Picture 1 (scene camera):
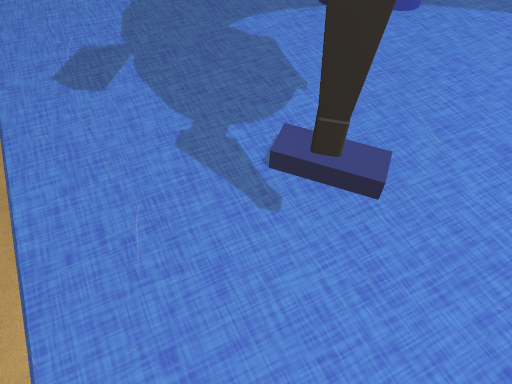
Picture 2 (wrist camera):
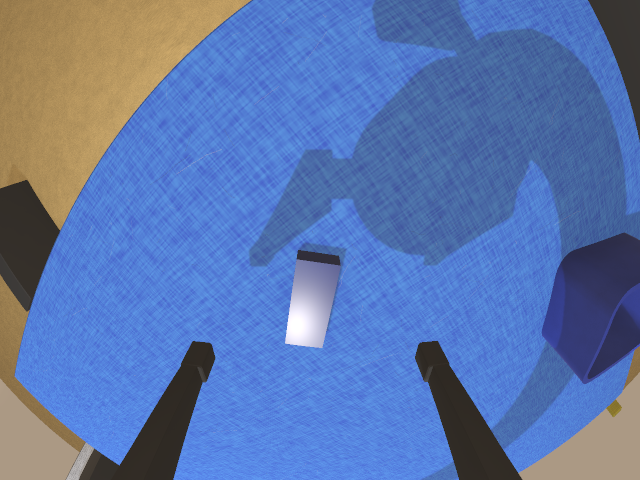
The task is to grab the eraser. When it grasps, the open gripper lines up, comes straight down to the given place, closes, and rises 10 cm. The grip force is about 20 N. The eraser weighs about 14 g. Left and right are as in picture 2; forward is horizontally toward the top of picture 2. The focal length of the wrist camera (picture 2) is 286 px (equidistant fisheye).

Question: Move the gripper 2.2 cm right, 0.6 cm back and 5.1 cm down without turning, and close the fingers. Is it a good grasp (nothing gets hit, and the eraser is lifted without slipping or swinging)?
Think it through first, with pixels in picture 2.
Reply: Open fingertips: [276, 302] and [424, 299]
Their height above the table: 0.7 cm
Way in: clear.
The fingers overlap it by 0.6 cm from their tips.
Width at the pads: 2.3 cm
Once gripped, the pads press on it head-on.
Weight: about 14 g
Center of mass: [310, 302], 0.0 cm horizontally from the middle of where it's gripped
The pads can hold that.
Answer: Yes

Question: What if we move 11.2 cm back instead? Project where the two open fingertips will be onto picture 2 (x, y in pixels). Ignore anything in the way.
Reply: [252, 460] and [381, 459]

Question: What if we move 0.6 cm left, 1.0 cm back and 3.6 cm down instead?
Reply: [225, 320] and [385, 321]

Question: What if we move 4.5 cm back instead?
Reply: [232, 409] and [399, 408]

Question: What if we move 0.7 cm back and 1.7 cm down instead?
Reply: [226, 338] and [404, 338]

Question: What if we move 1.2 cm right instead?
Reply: [238, 353] and [439, 348]

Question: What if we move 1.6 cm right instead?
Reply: [248, 353] and [448, 347]

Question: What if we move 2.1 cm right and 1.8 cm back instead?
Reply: [264, 381] and [447, 372]

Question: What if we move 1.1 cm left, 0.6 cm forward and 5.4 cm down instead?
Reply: [220, 280] and [372, 281]
